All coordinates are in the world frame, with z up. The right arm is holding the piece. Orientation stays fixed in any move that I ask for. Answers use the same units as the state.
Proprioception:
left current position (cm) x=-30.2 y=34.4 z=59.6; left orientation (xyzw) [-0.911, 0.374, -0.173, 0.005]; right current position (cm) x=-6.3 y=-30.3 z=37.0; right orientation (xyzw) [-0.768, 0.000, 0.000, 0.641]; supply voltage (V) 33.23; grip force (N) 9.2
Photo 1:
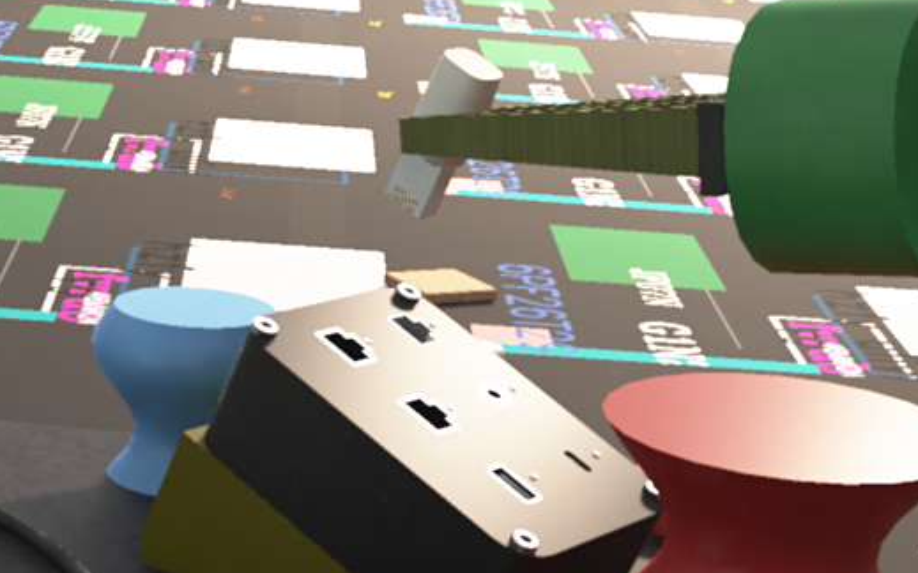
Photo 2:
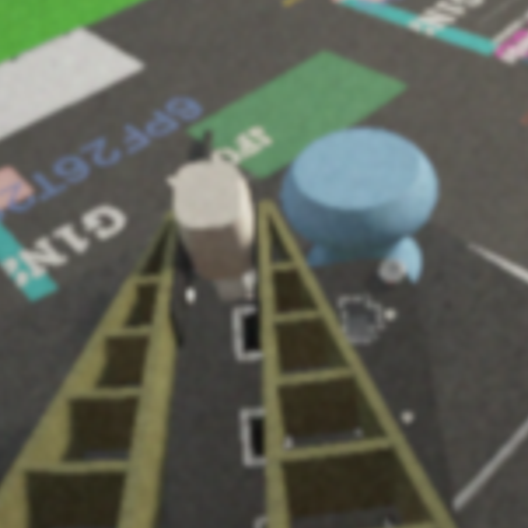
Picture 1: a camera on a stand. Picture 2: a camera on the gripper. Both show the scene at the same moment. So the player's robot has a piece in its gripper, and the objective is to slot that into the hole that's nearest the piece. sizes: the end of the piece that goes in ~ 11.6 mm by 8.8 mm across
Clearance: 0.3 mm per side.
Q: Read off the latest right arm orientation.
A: [-0.768, 0.000, 0.000, 0.641]
